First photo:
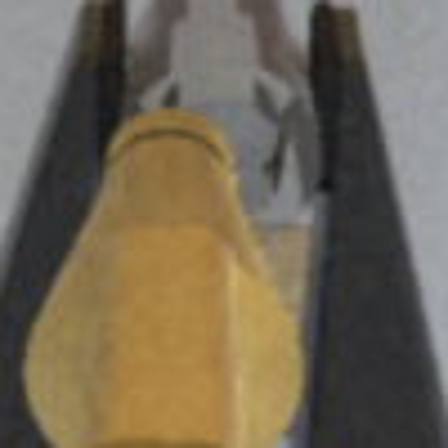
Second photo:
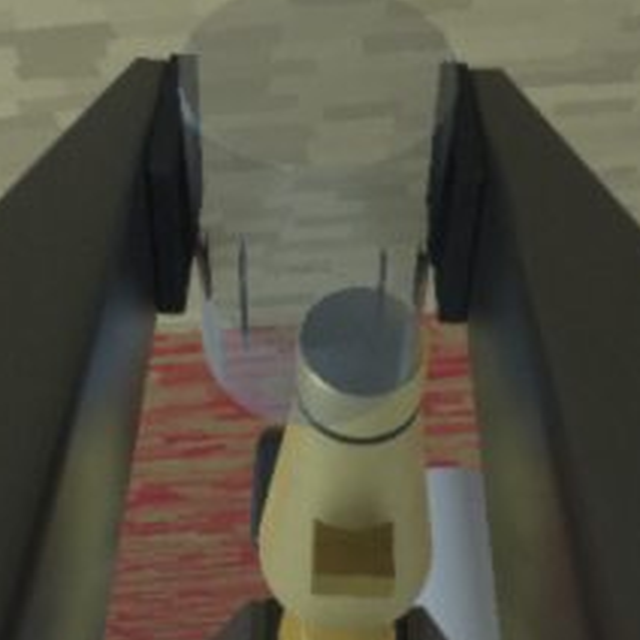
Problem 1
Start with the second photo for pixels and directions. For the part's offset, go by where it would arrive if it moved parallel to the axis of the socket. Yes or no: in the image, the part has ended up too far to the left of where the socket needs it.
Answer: No
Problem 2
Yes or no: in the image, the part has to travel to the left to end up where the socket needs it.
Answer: Yes
